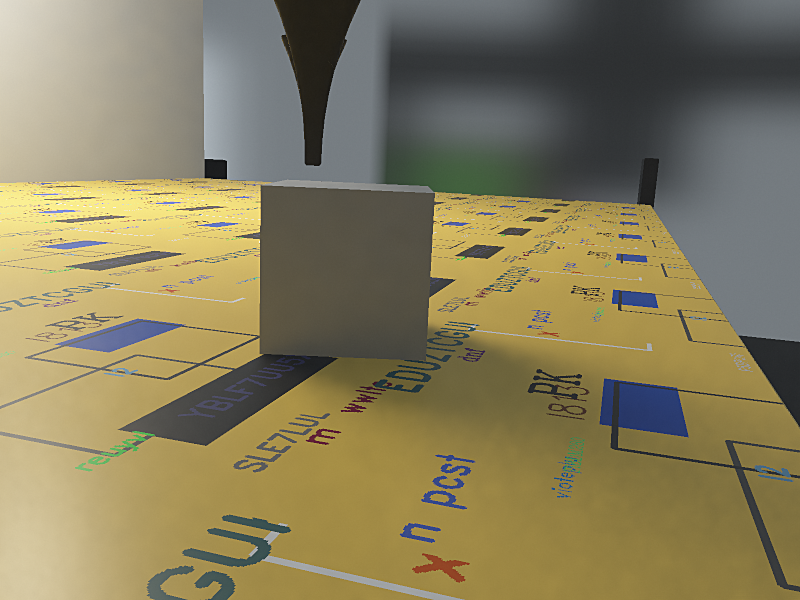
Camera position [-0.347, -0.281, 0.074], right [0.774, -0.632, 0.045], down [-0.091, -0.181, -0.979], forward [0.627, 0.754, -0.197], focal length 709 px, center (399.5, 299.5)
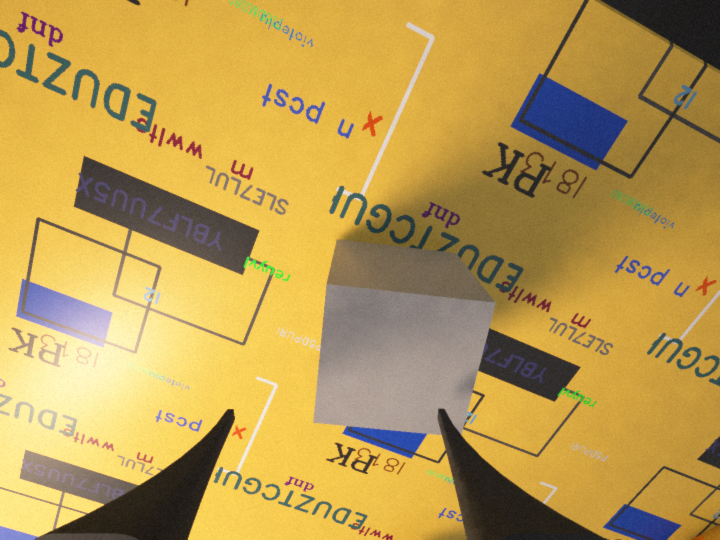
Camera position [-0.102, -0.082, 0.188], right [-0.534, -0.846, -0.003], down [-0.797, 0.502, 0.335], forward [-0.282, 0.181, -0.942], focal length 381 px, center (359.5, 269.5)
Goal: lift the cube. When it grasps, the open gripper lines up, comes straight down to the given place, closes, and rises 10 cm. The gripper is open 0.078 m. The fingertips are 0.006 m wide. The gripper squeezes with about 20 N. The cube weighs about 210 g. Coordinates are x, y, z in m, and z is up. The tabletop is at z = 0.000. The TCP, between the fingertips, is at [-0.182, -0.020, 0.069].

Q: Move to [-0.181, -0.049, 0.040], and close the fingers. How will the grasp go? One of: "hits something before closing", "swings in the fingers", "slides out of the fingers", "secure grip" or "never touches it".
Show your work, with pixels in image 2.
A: Open fingertips: [306, 338] and [482, 337]
Their height above the table: 0.040 m
Way in: clear.
The fingers overlap it by 0.022 m from their tips.
Width at the pads: 0.062 m
Once gripped, the pads press on it about 5° from head-on.
Weight: about 210 g
Center of mass: [392, 328], 0.001 m horizontally from the middle of where it's gripped
The pads can hold that.
Answer: secure grip

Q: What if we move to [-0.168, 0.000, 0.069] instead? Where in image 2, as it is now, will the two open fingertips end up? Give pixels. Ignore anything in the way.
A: [169, 411] and [373, 410]

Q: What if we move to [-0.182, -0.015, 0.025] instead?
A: [254, 357] and [412, 356]

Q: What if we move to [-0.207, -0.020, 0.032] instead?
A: [289, 397] and [447, 397]

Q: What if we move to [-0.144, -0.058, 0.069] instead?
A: [252, 287] and [483, 286]

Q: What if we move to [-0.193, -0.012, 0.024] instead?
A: [264, 373] and [418, 373]

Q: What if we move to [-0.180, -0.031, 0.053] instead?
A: [264, 373] and [451, 373]

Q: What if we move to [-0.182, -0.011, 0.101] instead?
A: [180, 498] and [433, 497]
